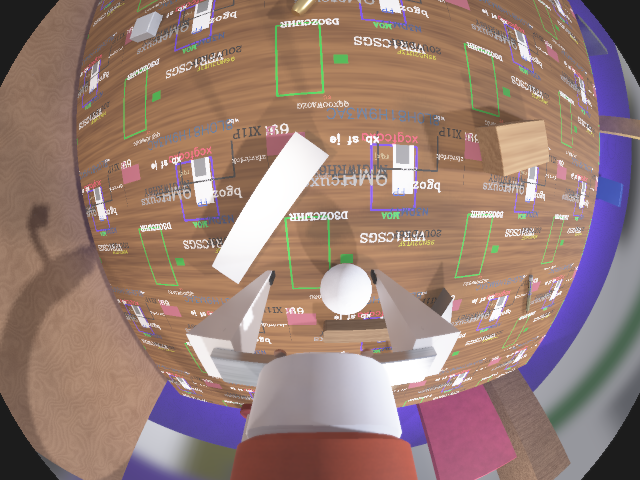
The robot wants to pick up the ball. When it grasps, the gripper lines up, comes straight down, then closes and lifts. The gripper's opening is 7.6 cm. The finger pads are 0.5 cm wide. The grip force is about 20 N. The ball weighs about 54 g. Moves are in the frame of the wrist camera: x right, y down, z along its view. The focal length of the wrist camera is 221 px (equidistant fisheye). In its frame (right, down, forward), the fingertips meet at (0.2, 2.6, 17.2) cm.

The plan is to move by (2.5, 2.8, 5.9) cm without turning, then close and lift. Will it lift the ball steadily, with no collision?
Yes

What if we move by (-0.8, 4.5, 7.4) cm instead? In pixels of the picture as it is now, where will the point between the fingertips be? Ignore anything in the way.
(315, 301)

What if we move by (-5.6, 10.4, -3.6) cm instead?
(251, 403)

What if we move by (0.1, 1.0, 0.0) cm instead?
(324, 285)

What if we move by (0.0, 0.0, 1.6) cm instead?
(323, 270)
